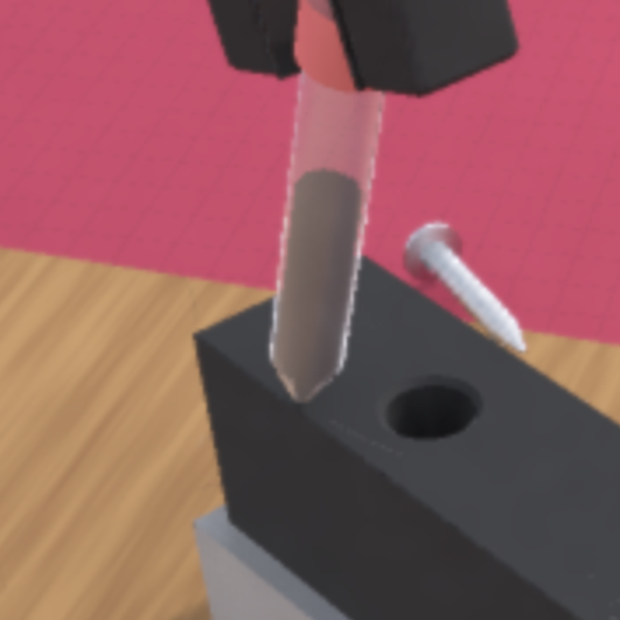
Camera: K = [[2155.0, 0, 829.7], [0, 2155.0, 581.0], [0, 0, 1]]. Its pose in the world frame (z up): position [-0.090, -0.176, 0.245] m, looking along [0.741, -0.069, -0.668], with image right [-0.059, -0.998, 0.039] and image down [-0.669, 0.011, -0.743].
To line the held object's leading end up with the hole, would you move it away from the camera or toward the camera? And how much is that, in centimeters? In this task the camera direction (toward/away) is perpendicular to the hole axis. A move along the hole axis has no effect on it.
toward, 0.5 cm
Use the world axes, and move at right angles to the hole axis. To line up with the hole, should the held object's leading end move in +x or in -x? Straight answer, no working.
-x
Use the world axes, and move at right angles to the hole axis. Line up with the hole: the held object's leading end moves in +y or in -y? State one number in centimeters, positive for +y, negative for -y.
-1.8
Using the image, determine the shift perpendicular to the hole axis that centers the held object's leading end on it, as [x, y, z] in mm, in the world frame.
[-1.8, -17.6, 0.0]
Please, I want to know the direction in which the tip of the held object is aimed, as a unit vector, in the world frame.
[0.23, 0.23, -0.95]
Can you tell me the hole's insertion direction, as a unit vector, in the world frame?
[0.00, 0.00, -1.00]
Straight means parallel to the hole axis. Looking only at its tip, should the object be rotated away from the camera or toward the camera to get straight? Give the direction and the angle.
Toward the camera, 16°
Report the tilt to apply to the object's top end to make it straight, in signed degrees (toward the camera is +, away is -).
-16°
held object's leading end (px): (301, 396)
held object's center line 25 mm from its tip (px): (317, 276)
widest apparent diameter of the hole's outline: 92 px
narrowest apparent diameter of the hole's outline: 55 px
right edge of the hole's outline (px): (475, 401)
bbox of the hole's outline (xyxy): [383, 379, 475, 434]
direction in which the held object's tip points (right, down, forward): [-0.28, 0.55, 0.79]
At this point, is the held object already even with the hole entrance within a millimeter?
yes
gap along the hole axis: 0.1 cm
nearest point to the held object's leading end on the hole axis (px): (429, 403)
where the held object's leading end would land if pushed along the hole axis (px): (302, 399)
